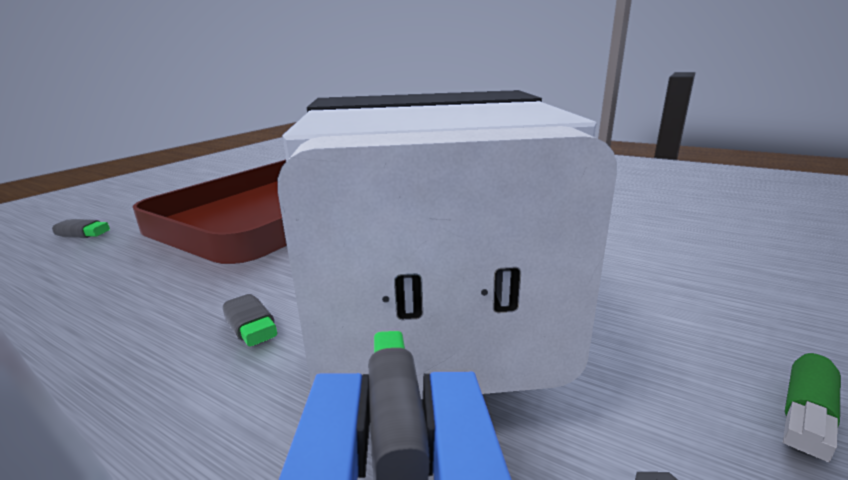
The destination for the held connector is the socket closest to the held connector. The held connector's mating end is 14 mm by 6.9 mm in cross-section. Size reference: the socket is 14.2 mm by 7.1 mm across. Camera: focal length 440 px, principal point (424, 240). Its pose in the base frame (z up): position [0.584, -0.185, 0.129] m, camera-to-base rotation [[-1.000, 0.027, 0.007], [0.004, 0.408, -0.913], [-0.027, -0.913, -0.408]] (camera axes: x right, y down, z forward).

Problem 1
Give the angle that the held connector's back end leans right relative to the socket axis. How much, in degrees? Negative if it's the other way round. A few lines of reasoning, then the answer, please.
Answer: Leading end at (388, 353)
30 mm back along its center line: (400, 462)
If it were straight, that would be at (390, 459)
The difference has a component of 9.4 px right
At about 5.52 px/mm, that's 9.4 / 5.52 = 1.7 mm
Its back end leans asin(1.7 / 30) = 3° that way, so its leading end points left
Answer: +3
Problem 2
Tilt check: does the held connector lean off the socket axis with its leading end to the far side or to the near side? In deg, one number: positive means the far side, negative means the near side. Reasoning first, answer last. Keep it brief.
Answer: If it were straight, the held connector would be seen about 38° from end-on
It's seen about 40° from end-on
Its back end leans 40 - 38 = 2° to the far side, so its leading end points to the near side
Answer: -2
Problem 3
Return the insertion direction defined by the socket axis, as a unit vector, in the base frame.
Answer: [0.08, -1.00, 0.00]
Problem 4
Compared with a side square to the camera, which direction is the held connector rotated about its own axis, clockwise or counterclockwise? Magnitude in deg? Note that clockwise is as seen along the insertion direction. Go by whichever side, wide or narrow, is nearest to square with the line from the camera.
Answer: Clockwise, 5°
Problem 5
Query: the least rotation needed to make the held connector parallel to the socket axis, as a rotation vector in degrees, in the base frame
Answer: [2, 0, -3]
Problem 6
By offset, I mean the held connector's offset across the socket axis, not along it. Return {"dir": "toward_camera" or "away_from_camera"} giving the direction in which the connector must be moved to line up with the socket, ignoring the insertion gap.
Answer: {"dir": "toward_camera"}
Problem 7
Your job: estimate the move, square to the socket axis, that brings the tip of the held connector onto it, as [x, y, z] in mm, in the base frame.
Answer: [-6.1, -0.5, 4.9]
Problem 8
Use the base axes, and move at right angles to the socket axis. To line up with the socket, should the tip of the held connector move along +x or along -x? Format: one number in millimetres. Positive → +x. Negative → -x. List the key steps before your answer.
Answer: Move right ≈ 6.2 mm, along [-1.00, -0.08, 0.00]
Move to the far side ≈ -4.9 mm, along [0.00, 0.00, -1.00]
x: 6.2 × -1.0 + -4.9 × 0.0 = -6.2 mm
Answer: -6.2
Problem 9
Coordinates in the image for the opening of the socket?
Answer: (408, 297)
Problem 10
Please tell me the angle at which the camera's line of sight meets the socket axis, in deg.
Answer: 31°
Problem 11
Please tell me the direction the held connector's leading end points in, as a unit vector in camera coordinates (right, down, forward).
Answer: [-0.14, -0.43, 0.89]
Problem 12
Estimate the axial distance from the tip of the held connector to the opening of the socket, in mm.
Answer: 17.5 mm
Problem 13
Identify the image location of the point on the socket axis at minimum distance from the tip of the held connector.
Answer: (413, 335)
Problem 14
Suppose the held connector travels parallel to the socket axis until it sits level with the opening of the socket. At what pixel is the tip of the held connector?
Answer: (387, 313)
